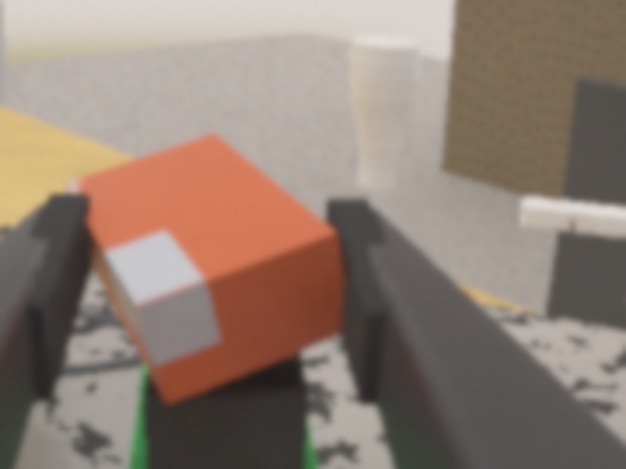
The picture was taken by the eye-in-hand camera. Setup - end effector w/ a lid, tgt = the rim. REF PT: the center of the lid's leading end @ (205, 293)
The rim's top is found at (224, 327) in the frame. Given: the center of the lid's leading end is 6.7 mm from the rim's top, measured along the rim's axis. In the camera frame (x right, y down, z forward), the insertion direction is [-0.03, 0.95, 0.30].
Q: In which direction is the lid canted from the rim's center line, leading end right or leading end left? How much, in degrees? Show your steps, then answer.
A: Leading end at (205, 293)
10 mm back along its center line: (191, 239)
If it were straight, that would be at (206, 235)
The difference has a component of 14.7 px left
At about 6.45 px/mm, that's 14.7 / 6.45 = 2.3 mm
Its tail end leans asin(2.3 / 10) = 13° that way, so its leading end points right
Answer: 13° right
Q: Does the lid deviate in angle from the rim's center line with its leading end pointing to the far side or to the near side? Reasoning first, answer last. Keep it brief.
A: If it were straight, the lid would be seen about 66° from end-on
It's seen about 60° from end-on
Its tail end leans 66 - 60 = 6° to the near side, so its leading end points to the far side
Answer: far side
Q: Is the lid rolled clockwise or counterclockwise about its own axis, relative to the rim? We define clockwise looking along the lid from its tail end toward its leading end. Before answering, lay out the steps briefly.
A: Across its leading end, its midline runs from (122, 324) to (285, 263)
Matched to the rim, that would run from (120, 309) to (292, 276)
So it's rolled about 19° counterclockwise
Answer: counterclockwise
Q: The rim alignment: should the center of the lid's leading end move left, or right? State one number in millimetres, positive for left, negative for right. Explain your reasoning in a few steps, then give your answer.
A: Leading end at (205, 293), rim at (224, 327)
Gap along the axis ≈ 6.7 mm
Pushed straight on, it lands at (204, 331)
Its miss has a component of 20.0 px left
Scale that way ≈ 6.15 px/mm
Offset = 20.0 / 6.15 = 3.3 mm
Answer: -3.3
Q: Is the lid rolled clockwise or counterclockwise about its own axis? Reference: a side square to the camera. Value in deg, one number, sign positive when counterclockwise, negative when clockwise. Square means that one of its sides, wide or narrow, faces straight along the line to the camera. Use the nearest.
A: 12
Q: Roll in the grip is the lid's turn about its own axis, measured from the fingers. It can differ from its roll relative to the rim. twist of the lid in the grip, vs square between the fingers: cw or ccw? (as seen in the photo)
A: ccw
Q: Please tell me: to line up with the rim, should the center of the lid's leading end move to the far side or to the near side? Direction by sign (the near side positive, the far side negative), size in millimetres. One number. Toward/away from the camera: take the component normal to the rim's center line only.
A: -1.4
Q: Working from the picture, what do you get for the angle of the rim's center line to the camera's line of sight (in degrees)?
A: 64
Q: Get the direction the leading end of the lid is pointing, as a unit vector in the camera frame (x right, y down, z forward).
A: [0.20, 0.89, 0.40]
